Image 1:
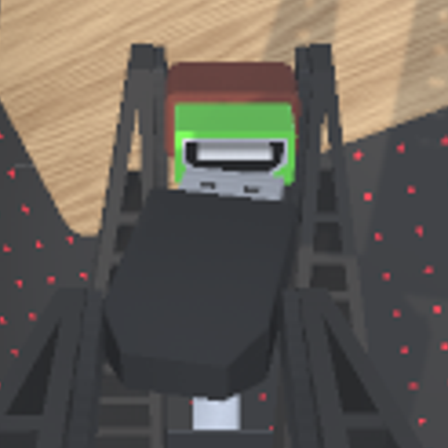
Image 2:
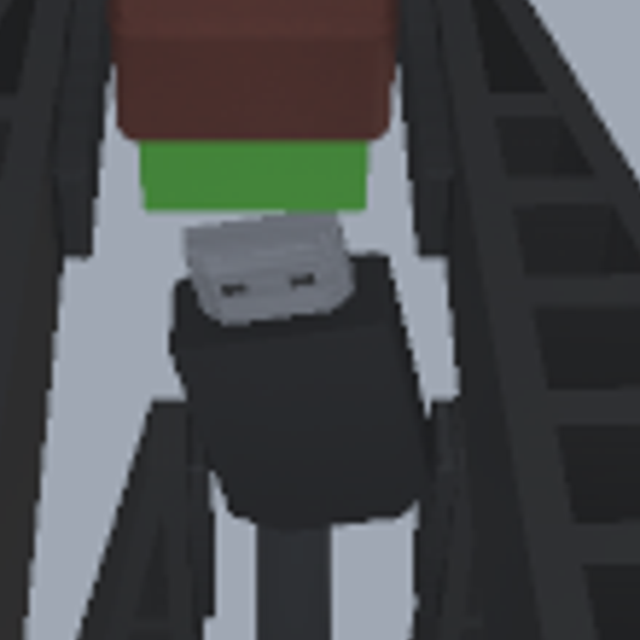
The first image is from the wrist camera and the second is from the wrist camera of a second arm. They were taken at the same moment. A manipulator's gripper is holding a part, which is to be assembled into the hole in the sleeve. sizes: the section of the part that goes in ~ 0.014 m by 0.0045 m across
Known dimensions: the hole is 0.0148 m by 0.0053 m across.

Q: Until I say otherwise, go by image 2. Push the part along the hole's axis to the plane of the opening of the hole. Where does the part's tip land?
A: (258,153)
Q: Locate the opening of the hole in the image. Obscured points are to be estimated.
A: (254,169)
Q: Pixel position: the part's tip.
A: (258,234)
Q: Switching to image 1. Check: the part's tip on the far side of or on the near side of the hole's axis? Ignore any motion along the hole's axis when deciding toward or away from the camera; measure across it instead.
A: Near side
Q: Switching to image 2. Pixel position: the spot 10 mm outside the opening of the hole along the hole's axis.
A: (254,239)
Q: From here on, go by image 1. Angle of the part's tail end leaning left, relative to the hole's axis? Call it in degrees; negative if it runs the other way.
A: +12
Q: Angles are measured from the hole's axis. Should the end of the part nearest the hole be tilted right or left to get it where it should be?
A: left
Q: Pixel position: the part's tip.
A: (235,183)
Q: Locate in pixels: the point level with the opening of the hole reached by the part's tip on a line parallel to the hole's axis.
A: (232,147)
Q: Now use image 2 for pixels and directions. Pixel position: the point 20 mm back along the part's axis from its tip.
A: (301,375)
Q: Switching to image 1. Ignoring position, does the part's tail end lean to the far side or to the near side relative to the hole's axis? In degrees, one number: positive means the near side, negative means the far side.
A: -6
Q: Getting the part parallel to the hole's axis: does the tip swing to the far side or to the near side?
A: Far side
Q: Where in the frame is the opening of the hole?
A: (234,158)
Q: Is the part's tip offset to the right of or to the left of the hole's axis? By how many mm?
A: 0 mm
